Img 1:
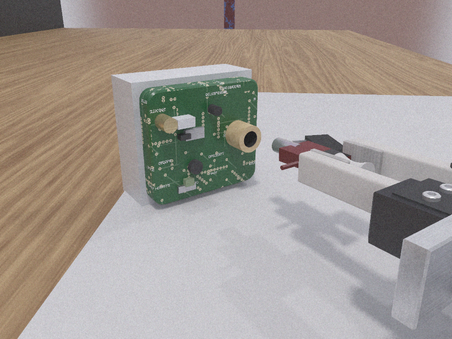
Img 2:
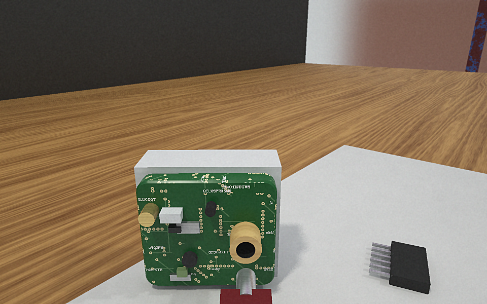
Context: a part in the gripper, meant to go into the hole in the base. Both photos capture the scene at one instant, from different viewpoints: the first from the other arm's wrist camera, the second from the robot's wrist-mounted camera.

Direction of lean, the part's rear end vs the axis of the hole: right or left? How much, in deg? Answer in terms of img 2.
Left, 0.6°

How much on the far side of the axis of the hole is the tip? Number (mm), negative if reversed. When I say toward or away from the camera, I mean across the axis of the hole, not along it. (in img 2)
-2.9

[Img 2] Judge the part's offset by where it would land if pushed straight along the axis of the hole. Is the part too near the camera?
Yes
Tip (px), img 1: (277, 144)
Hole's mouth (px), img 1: (250, 139)
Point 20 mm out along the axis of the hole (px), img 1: (277, 150)
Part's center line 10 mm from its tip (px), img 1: (292, 150)
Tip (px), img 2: (245, 275)
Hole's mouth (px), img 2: (245, 250)
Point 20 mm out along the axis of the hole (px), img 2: (246, 283)
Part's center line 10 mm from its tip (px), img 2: (245, 294)
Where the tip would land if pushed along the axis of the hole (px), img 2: (245, 244)
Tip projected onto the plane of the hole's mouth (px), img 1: (250, 133)

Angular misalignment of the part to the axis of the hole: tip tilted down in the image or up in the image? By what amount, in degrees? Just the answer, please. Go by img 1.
Down, 1.8°
